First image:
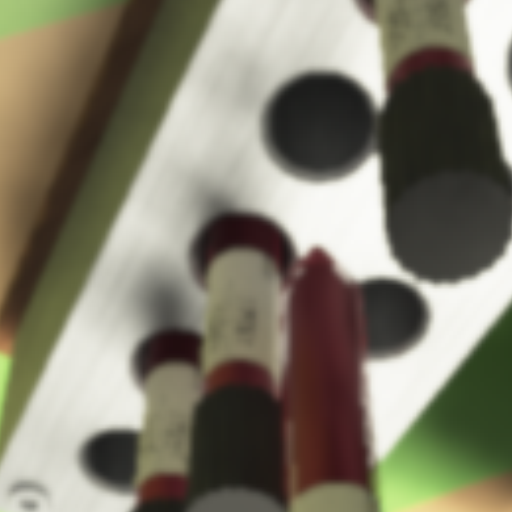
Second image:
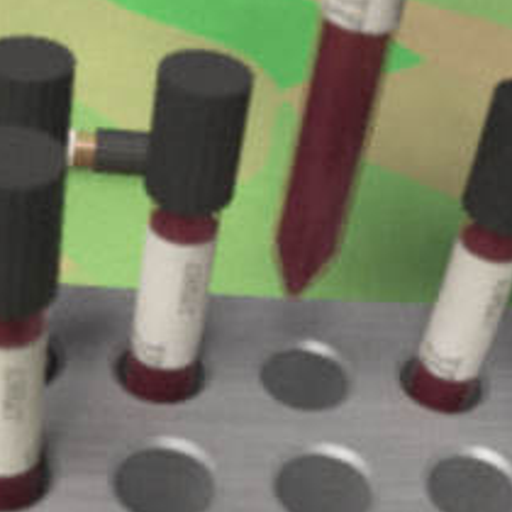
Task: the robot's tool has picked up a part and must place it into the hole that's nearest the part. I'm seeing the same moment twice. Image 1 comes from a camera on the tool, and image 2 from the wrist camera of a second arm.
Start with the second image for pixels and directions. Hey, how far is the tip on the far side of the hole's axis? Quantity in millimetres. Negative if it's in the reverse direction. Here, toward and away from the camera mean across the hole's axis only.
-3.1

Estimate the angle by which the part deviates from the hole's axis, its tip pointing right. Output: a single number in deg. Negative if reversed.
-0.9
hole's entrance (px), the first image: (321, 128)
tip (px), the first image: (317, 252)
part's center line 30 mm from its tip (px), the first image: (331, 462)
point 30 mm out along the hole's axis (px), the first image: (327, 311)
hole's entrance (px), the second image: (306, 374)
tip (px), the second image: (291, 296)
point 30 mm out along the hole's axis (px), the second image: (357, 176)
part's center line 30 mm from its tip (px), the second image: (347, 70)
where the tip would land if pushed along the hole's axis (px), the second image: (270, 383)
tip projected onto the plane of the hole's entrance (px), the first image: (314, 172)

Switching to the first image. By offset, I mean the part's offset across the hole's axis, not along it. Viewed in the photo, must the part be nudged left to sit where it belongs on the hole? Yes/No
No

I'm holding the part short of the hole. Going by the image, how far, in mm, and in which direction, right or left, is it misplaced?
0.8 mm, left

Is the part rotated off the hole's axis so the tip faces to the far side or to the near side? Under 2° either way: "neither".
neither
